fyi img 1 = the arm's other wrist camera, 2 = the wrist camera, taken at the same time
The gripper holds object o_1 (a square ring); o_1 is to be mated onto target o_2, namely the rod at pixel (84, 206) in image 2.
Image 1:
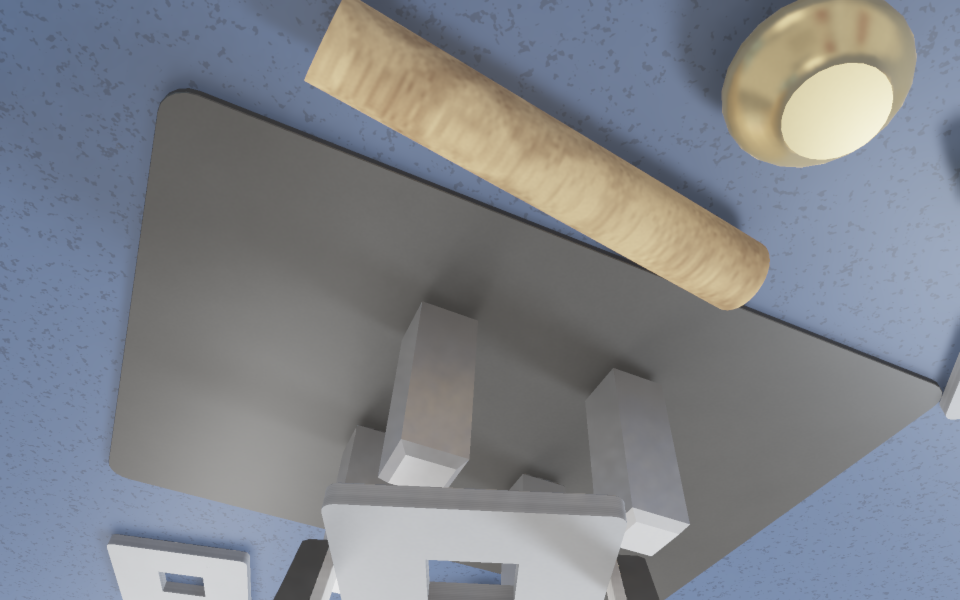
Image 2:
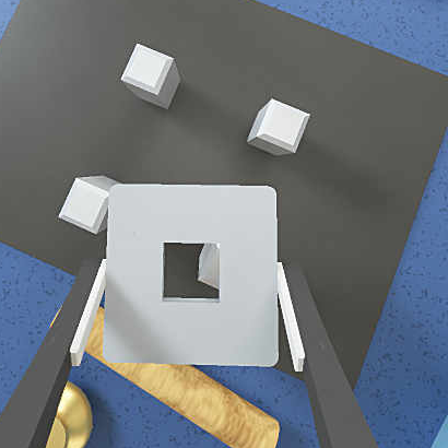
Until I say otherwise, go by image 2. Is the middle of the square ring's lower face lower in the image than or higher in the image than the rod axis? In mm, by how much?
lower, 17.8 mm
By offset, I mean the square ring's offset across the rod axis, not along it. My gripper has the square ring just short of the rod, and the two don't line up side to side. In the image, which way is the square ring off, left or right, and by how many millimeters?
Right, 39.2 mm
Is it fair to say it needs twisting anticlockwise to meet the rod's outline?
No
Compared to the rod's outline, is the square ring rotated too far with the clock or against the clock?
against
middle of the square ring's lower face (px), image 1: (472, 562)
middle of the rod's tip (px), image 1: (644, 539)
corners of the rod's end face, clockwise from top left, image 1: (610, 544), (636, 521), (679, 534), (651, 556)
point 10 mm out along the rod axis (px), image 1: (650, 581)
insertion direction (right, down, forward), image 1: [0.04, -0.66, 0.75]
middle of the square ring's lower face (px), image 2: (191, 269)
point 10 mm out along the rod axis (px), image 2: (76, 208)
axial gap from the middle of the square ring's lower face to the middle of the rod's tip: 16.9 mm
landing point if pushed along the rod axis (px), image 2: (193, 258)
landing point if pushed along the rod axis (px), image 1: (476, 488)
